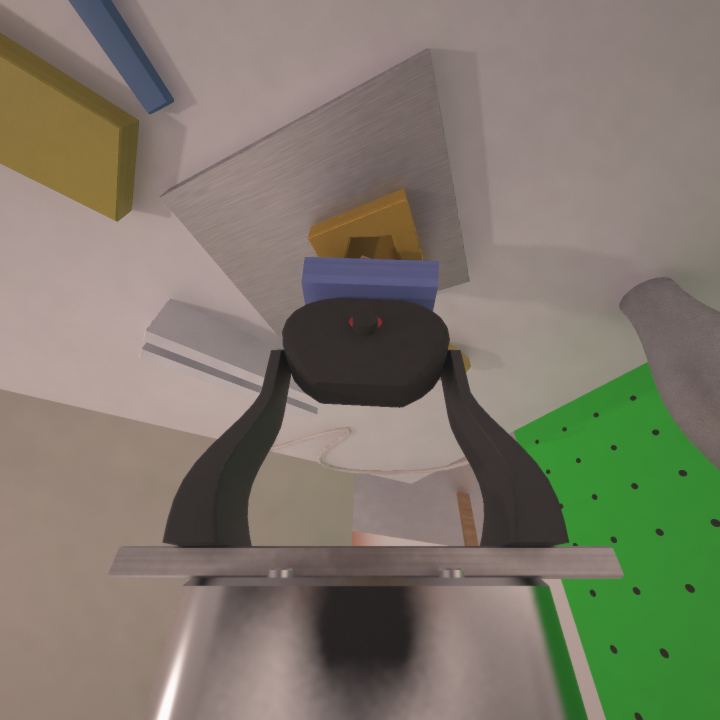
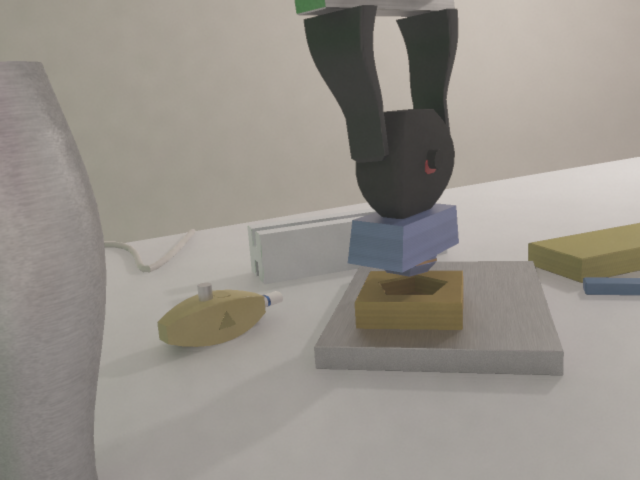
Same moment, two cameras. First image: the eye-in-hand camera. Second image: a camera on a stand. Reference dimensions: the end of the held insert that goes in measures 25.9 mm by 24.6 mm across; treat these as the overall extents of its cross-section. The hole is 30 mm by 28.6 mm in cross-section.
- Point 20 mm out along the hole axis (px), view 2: [410, 242]
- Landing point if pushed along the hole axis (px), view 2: [406, 284]

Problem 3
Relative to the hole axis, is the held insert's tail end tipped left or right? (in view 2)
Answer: Right
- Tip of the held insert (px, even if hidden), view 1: [371, 276]
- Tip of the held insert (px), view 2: [405, 270]
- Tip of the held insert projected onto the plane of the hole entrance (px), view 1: [371, 268]
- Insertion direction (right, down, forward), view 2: [0.07, 0.97, 0.23]

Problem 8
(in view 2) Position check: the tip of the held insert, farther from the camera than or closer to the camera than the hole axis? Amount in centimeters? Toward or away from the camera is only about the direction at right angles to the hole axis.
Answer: Farther, 0.2 cm

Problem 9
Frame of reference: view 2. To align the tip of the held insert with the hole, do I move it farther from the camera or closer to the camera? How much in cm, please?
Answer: Closer, 0.2 cm
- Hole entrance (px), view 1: [372, 263]

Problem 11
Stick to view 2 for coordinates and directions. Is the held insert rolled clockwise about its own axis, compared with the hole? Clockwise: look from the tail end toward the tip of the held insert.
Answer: Yes

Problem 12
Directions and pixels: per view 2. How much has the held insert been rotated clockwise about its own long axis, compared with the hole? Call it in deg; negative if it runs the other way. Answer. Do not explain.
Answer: 22
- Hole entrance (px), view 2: [411, 285]
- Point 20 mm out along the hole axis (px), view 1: [371, 288]

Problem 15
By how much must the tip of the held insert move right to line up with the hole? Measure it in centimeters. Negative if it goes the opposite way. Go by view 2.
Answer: 0.2

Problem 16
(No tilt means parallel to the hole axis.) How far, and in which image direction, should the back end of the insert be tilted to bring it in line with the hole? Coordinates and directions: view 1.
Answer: 2° to the right

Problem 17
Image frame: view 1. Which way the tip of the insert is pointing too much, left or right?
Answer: It points too much to the right.

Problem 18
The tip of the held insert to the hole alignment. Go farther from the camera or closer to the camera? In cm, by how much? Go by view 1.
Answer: Closer, 0.3 cm

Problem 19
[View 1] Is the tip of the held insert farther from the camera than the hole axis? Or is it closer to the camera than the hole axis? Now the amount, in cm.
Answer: Farther, 0.3 cm
